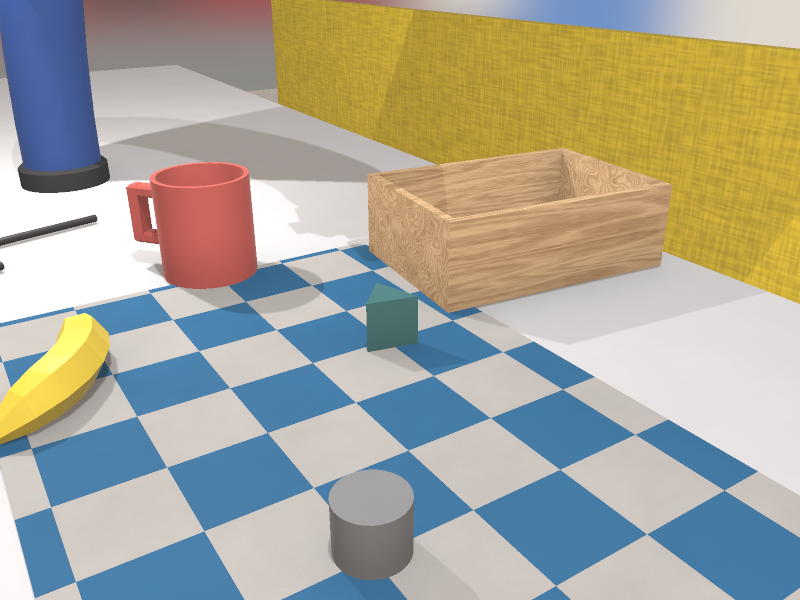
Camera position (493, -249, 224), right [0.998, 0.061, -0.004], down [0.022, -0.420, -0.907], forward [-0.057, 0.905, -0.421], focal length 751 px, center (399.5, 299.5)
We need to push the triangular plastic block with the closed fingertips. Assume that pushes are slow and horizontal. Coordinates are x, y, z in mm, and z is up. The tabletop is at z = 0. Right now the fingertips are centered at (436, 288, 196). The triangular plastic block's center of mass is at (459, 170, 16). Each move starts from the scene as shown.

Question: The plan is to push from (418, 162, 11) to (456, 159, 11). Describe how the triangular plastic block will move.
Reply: It slides, and turns counterclockwise by about 35° (seen from above).

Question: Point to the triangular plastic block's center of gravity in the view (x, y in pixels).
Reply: (387, 317)

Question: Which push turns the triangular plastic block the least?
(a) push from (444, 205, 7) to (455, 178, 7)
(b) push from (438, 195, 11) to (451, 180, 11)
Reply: (a)
